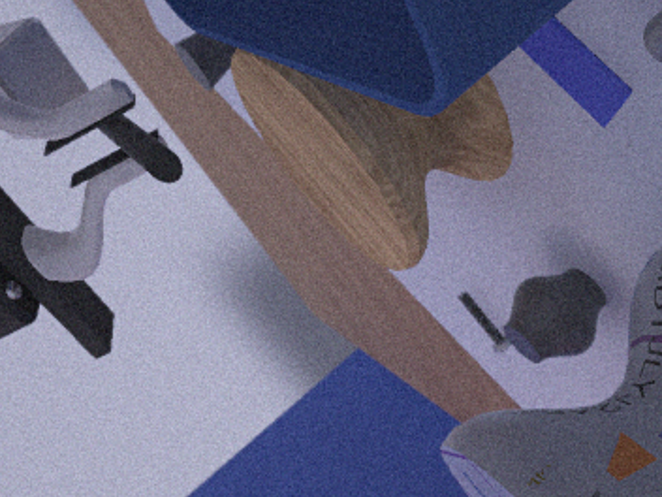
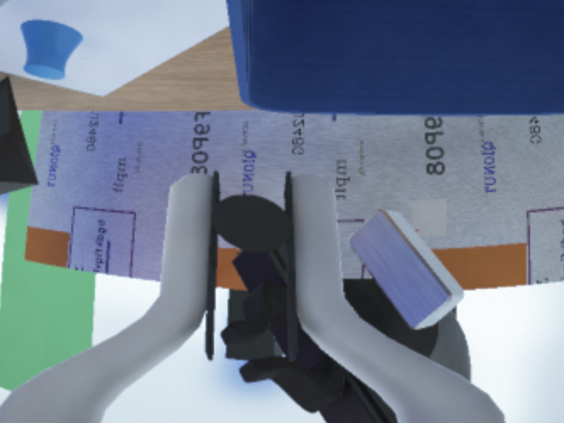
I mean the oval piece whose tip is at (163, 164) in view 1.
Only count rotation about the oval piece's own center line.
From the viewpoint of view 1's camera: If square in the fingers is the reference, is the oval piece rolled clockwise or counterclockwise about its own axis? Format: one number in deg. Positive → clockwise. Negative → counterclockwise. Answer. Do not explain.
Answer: -16
